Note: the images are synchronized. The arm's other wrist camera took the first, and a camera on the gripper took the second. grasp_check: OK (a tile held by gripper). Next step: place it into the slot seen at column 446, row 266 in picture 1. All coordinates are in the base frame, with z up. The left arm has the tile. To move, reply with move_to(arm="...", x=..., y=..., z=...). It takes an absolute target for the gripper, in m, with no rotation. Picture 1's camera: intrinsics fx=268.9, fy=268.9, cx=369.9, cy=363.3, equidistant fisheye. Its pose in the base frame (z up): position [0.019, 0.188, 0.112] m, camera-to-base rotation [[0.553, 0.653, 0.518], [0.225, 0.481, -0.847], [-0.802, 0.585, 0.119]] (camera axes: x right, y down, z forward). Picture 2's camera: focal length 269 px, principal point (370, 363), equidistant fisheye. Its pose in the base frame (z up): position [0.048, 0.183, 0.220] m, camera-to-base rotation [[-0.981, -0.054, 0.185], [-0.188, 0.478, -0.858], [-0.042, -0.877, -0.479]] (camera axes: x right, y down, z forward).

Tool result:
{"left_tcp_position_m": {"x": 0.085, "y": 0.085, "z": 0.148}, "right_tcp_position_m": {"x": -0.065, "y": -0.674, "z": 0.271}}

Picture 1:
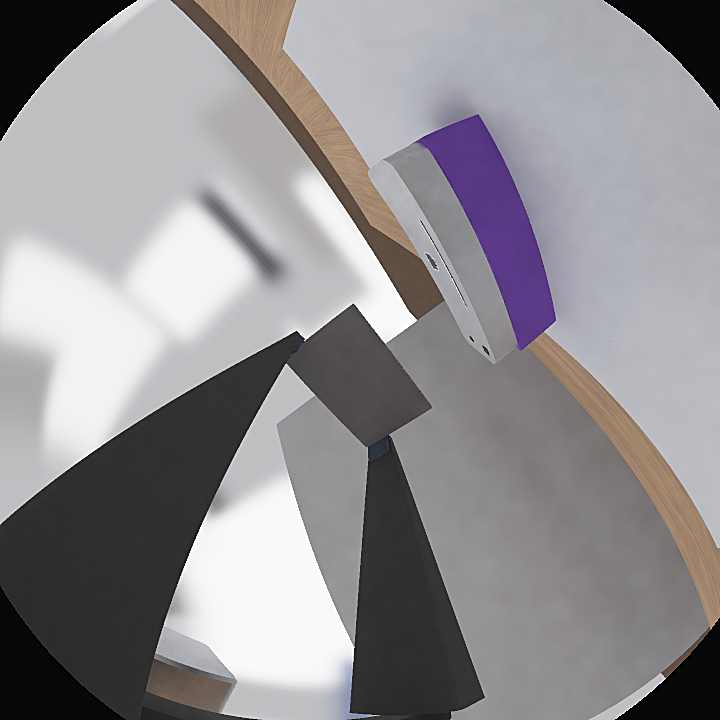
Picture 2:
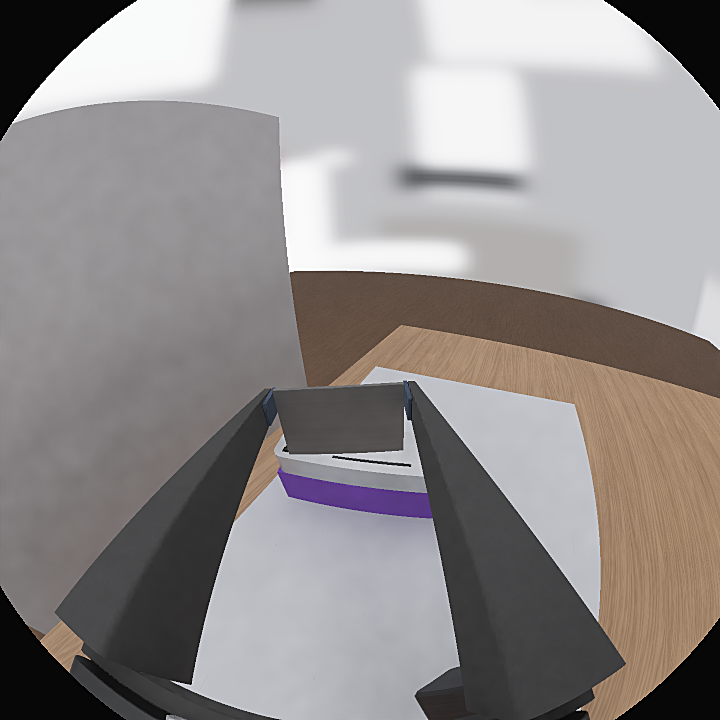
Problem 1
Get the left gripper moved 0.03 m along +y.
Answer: move_to(arm="left", x=0.085, y=0.115, z=0.148)
